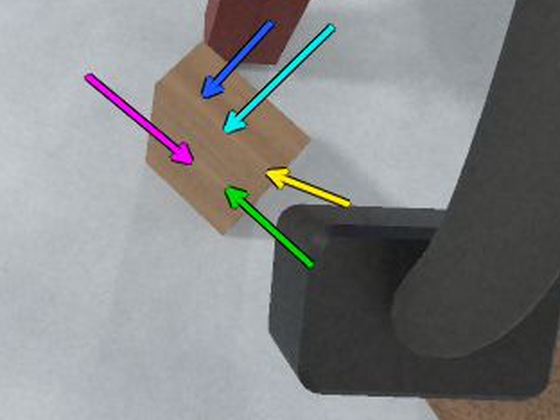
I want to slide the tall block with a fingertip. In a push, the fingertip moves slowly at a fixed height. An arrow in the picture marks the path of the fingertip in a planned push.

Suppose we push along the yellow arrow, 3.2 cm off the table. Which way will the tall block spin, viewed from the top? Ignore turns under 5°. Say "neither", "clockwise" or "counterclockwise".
neither
